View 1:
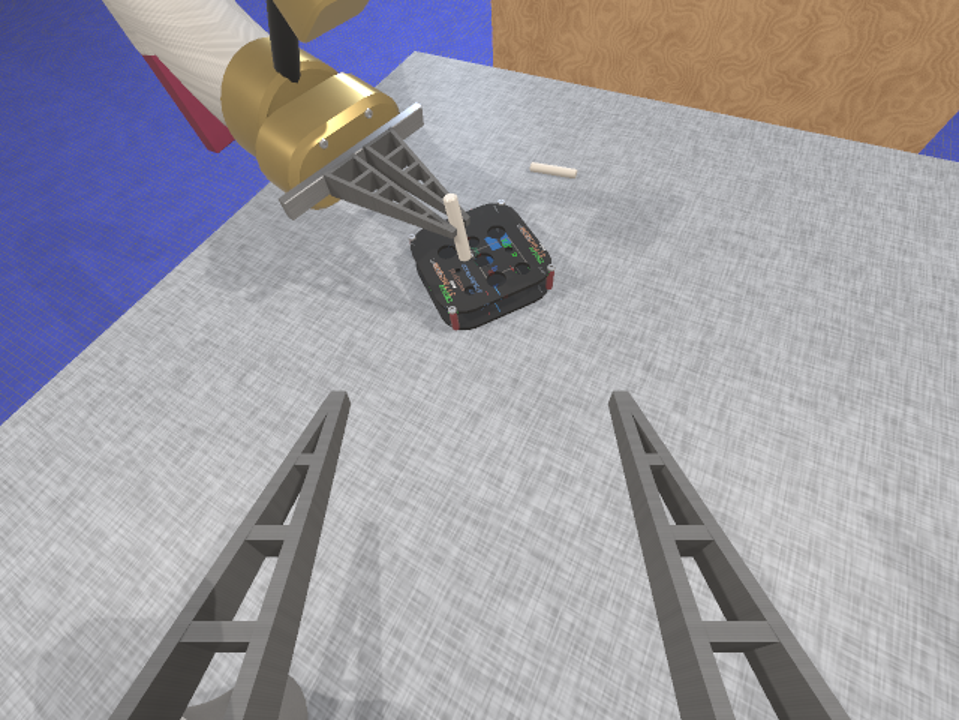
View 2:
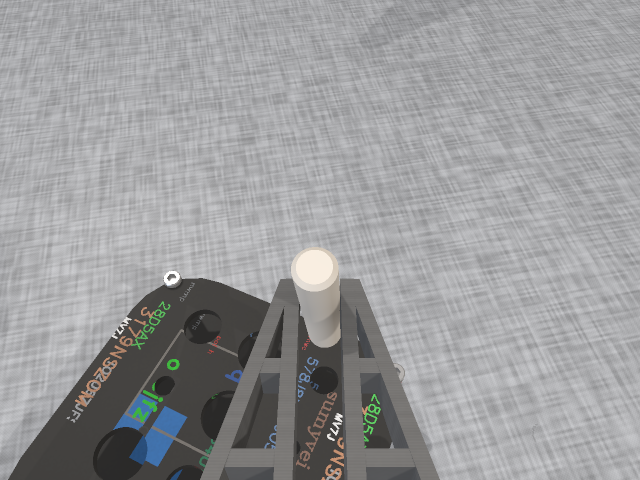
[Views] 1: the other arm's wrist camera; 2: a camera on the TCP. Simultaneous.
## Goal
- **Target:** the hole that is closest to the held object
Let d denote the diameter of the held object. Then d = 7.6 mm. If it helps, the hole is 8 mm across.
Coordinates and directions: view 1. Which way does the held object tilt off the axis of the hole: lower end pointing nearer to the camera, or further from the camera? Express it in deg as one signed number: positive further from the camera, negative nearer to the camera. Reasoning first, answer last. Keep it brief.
If it were straight, the held object would be seen about 43° from end-on
It's seen about 54° from end-on
Its top leans 54 - 43 = 11° further from the camera, so its lower end points nearer to the camera
Answer: -11
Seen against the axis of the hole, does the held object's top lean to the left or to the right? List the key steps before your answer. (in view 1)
Lower end at (465, 258)
30 mm back along its center line: (454, 213)
If it were straight, that would be at (460, 219)
The difference has a component of 5.1 px to the left
At about 1.85 px/mm, that's 5.1 / 1.85 = 2.8 mm
Its top leans asin(2.8 / 30) = 5° that way, so its lower end points to the right
Answer: Left
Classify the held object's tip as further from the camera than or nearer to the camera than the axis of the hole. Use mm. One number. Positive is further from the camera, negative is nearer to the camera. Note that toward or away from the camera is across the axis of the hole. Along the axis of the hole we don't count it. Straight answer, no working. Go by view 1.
0.0
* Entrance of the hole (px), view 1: (470, 290)
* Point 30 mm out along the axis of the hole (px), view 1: (465, 258)
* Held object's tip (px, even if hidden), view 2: (325, 332)
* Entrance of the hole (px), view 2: (324, 380)
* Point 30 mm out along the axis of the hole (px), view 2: (324, 332)
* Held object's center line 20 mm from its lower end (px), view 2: (320, 305)
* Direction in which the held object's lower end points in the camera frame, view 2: [0.05, 0.42, 0.91]
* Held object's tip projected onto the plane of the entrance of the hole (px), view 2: (324, 380)
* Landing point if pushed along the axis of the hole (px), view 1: (470, 290)
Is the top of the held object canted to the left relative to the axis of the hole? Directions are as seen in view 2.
Yes
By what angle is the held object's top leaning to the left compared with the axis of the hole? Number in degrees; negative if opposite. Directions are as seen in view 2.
+3
